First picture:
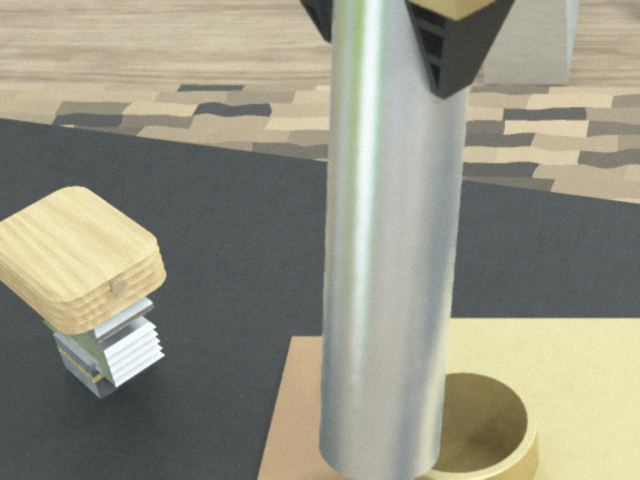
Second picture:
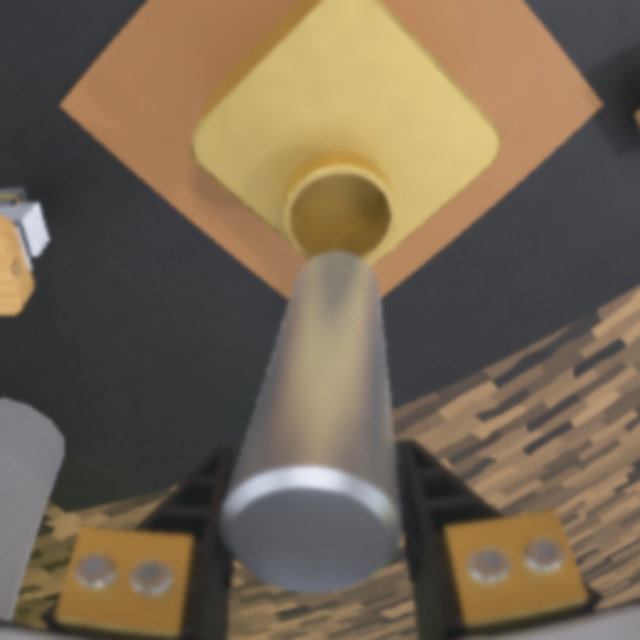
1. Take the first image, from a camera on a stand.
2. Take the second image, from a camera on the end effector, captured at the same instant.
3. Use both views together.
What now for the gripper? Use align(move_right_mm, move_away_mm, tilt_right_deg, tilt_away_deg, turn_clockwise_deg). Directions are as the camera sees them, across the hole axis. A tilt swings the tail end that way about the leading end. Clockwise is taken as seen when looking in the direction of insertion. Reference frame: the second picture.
align(4.0, -23.5, 3, 16, 0)

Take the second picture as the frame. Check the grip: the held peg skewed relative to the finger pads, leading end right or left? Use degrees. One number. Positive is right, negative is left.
5
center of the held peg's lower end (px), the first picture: (378, 454)
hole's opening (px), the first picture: (459, 420)
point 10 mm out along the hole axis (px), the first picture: (456, 391)
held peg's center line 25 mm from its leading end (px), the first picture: (383, 361)
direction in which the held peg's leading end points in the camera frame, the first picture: [-0.03, 0.91, 0.41]
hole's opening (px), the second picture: (340, 219)
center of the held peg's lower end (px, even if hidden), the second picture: (336, 289)
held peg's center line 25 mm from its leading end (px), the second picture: (334, 317)
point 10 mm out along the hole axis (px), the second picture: (342, 234)
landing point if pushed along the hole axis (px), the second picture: (335, 280)
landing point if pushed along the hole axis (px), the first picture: (380, 470)

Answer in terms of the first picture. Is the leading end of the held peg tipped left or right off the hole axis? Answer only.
left

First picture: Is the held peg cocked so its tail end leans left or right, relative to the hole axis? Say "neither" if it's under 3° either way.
right
